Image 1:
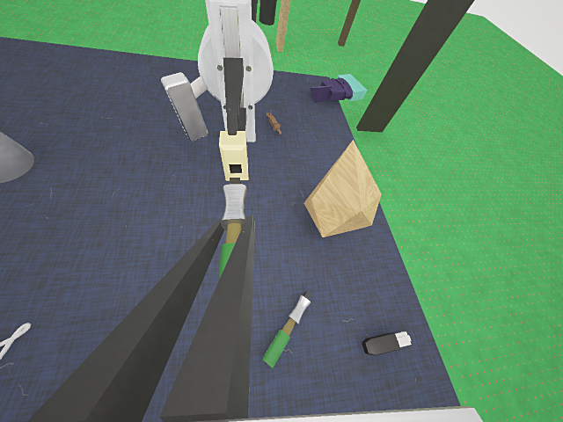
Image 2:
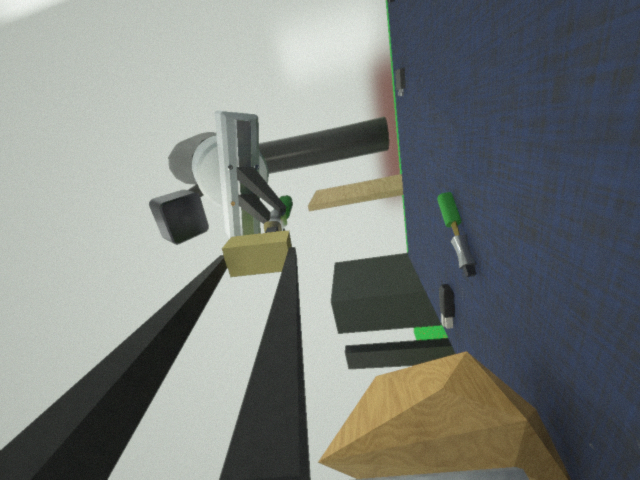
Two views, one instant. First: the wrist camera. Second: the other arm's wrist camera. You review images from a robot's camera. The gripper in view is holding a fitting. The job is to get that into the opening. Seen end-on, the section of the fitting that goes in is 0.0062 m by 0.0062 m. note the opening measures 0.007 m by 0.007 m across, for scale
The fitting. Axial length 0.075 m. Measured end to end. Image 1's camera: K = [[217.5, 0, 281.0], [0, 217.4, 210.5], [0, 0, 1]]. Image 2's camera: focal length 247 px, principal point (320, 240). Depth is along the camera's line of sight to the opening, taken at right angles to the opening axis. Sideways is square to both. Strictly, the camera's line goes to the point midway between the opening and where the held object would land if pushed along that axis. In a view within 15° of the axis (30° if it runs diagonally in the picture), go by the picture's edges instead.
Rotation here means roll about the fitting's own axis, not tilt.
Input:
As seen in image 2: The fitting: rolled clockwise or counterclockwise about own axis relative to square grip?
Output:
counterclockwise
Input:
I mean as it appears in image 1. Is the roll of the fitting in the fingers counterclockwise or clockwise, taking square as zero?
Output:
clockwise
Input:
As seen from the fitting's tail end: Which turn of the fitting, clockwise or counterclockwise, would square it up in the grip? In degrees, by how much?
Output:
counterclockwise, 12°
